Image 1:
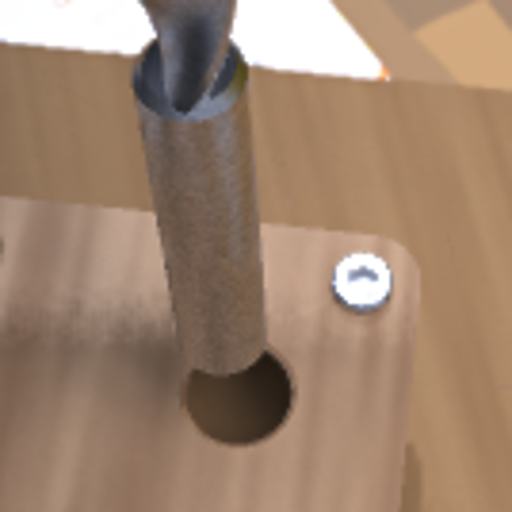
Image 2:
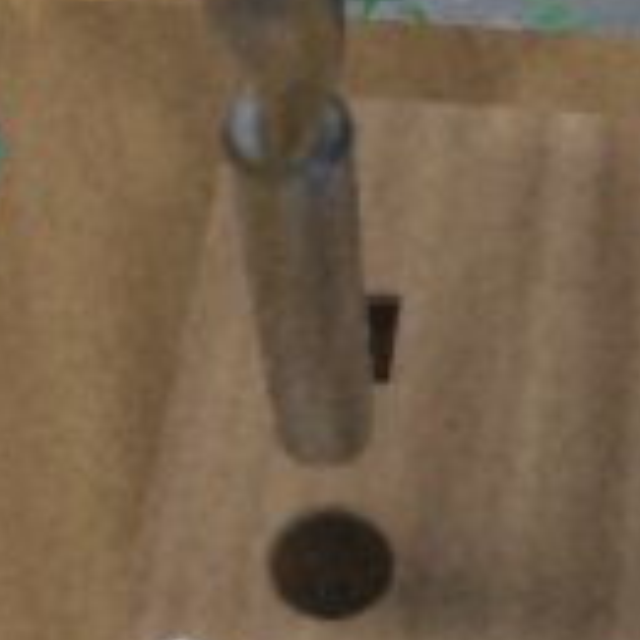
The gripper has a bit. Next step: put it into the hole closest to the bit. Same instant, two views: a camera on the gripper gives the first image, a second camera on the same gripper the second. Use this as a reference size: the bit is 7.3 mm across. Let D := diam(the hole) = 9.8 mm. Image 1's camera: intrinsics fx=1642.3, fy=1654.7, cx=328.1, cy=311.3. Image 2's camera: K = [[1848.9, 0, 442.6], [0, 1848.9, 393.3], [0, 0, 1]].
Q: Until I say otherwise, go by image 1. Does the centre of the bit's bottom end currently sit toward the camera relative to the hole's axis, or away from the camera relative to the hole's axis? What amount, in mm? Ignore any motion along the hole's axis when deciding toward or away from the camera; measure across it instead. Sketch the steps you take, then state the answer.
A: Image 1: leading end at (223, 338), hole at (237, 391)
Image 2: leading end at (325, 428), hole at (332, 560)
Let g be the gap along the axis, d the offset away from image 1's camera, and s the offset to the right in image 1
s ≈ -0.7 mm
In image 1 it looks 4.4 mm out along the axis: 0.34 g + 0.94 d + 0.01 s = 4.4
In image 2 it looks 9.5 mm out along the axis: 0.46 g - 0.89 d + 0.02 s = 9.5
Solving: g = 17.5 mm, d = -1.6 mm
Final answer: 1.6 mm toward

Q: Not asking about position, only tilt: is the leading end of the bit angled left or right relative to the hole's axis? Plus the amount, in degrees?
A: 0°

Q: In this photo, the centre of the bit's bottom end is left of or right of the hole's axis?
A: Left

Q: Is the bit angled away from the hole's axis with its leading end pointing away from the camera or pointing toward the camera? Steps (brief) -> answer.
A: Leading end at (223, 338)
30 mm back along its center line: (197, 129)
If it were straight, that would be at (201, 163)
The difference has a component of 35.1 px away from the camera
At about 13.71 px/mm, that's 35.1 / 13.71 = 2.6 mm
Its back end leans asin(2.6 / 30) = 5° that way, so its leading end points toward the camera
Final answer: Toward

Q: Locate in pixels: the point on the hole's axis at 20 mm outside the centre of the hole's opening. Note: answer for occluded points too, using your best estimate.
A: (228, 305)

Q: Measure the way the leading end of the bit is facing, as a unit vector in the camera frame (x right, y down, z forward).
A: [0.00, 0.46, 0.89]

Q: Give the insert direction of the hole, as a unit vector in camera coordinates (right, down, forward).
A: [-0.01, 0.39, 0.92]

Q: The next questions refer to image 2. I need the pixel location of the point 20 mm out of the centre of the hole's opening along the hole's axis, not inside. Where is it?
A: (314, 430)

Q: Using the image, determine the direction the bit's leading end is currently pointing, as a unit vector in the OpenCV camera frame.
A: [0.00, 0.46, 0.89]

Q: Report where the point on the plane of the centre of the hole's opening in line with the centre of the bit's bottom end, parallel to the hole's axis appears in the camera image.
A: (339, 541)

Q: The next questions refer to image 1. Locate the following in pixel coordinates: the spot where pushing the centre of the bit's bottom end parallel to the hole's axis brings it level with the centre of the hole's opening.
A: (232, 409)
